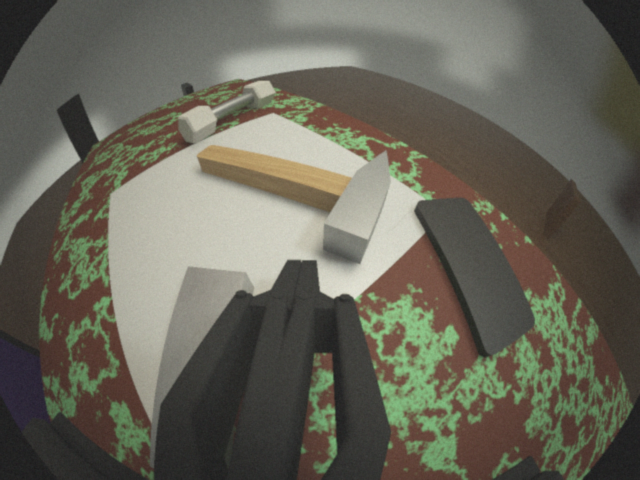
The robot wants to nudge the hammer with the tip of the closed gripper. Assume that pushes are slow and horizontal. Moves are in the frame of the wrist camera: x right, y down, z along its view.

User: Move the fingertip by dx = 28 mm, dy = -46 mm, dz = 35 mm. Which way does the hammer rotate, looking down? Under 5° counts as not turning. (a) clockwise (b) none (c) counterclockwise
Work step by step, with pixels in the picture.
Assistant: The push goes from [302, 277] to [342, 210].
In the picture, it goes mostly up.
The center of mass is at [353, 199]. Projected to the push's height, it's at [354, 194].
The push's line passes through the center of mass.
Pushing up, through the center of mass, slides it with almost no turn.
Answer: b

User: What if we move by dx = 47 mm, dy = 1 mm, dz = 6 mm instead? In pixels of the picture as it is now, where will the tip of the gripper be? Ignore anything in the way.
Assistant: [376, 277]

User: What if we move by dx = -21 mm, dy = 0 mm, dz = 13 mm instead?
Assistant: [272, 274]
